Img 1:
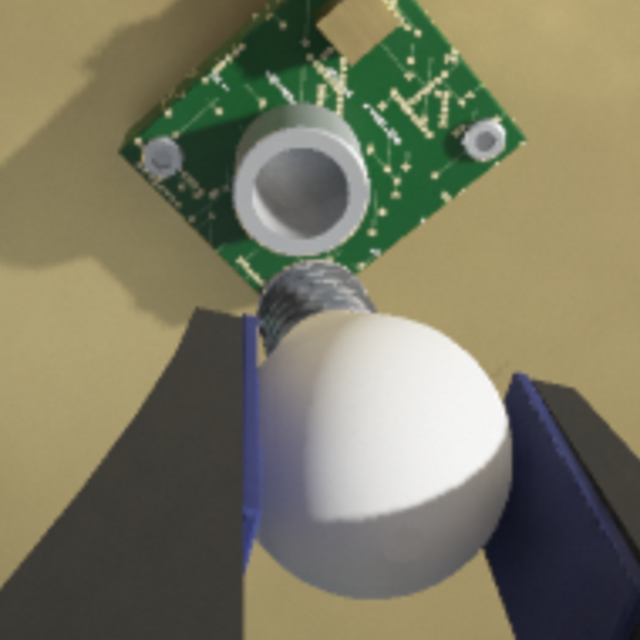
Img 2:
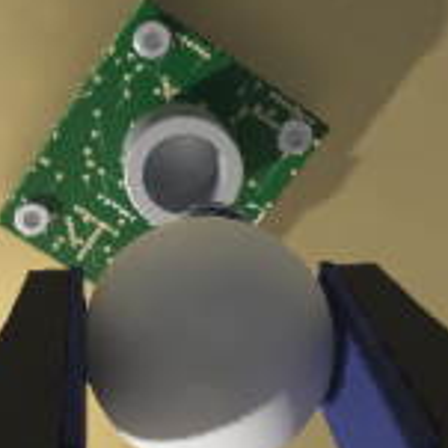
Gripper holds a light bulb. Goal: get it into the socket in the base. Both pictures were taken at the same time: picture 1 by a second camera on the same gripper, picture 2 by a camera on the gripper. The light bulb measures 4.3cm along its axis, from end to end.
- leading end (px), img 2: (212, 248)
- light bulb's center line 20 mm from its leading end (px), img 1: (345, 396)
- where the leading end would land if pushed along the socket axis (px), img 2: (183, 175)
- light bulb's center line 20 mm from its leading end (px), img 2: (208, 304)
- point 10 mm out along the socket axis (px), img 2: (189, 188)
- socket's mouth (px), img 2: (184, 174)
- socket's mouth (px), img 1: (300, 194)
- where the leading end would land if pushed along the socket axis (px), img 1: (301, 193)
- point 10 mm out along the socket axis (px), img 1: (302, 216)
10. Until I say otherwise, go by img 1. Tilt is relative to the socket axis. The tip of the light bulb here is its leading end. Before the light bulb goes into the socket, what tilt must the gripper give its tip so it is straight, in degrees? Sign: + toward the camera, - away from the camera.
-2°
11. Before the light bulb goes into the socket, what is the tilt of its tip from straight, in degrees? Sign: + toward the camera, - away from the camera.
+2°
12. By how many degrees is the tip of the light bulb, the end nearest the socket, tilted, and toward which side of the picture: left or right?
8° to the left
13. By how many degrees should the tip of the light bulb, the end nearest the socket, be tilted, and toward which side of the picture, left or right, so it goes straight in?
8° to the right
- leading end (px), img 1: (311, 308)
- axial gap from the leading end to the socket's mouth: 42 mm
